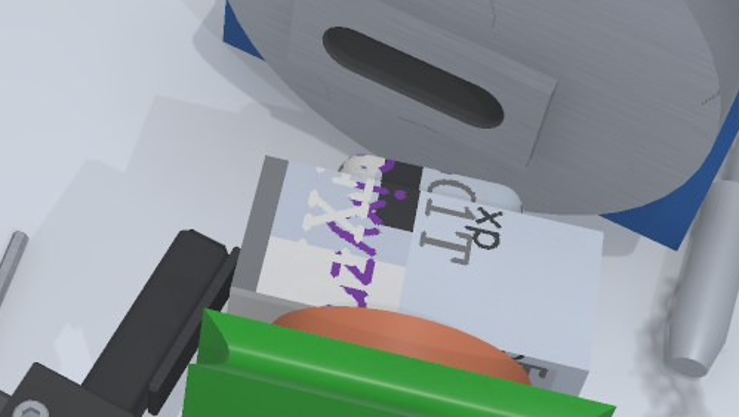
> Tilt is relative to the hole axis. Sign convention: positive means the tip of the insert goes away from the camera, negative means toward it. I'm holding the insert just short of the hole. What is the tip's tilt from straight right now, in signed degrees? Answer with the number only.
9
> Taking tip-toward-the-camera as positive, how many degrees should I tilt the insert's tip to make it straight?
9 degrees
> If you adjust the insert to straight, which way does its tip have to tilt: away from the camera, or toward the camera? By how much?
Toward the camera, 9 degrees
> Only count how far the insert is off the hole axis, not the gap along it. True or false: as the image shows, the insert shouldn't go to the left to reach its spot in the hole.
False
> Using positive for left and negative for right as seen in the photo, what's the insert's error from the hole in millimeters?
-11.5 mm
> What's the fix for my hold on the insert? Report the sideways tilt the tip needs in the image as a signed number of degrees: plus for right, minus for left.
14°
